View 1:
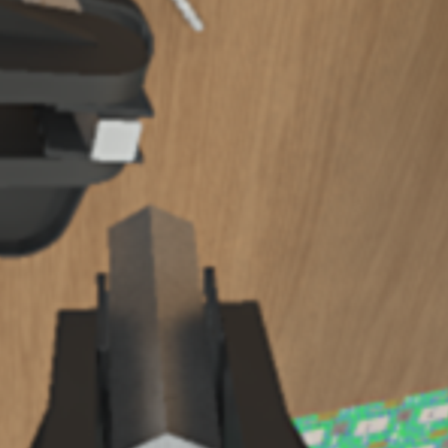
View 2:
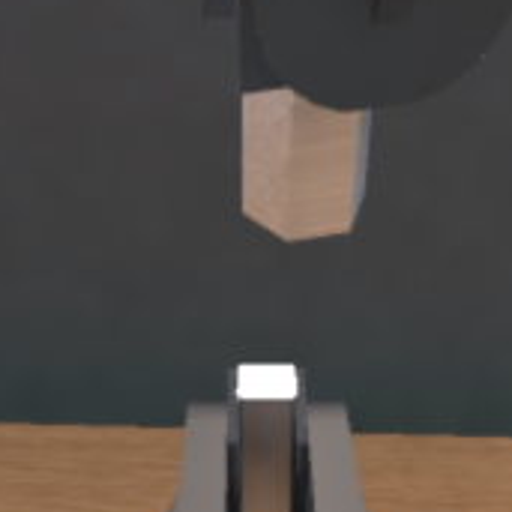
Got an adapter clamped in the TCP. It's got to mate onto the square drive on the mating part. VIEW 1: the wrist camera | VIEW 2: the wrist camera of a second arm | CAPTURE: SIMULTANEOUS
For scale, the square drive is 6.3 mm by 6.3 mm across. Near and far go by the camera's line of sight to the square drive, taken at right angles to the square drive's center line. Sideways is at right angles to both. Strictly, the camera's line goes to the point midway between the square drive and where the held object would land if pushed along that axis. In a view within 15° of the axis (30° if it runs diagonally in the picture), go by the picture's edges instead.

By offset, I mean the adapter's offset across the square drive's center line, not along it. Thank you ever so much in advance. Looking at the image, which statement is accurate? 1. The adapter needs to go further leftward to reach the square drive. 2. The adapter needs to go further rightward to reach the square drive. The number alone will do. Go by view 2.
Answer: 1
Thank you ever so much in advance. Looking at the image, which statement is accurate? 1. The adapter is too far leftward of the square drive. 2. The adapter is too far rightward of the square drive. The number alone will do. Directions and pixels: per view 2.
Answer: 2
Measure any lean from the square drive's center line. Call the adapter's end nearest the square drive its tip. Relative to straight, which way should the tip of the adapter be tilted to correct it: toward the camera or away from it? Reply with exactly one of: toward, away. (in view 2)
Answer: toward
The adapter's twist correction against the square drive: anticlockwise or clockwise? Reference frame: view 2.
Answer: The twist correction is clockwise.
